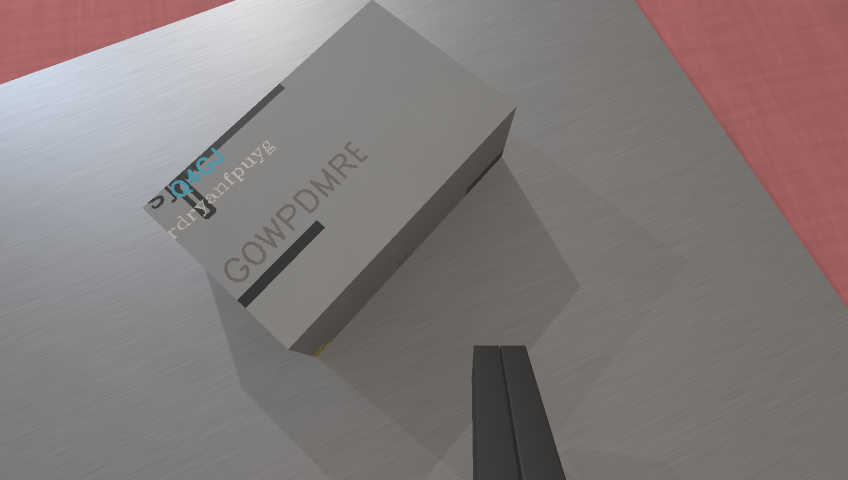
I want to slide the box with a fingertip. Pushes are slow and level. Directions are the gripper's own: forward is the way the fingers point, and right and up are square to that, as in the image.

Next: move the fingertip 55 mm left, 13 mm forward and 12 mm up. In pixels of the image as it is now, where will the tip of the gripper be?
(278, 290)

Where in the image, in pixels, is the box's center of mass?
(344, 179)

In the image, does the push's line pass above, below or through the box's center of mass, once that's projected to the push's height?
Below it

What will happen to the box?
It slides, and turns clockwise by about 25° (seen from above).
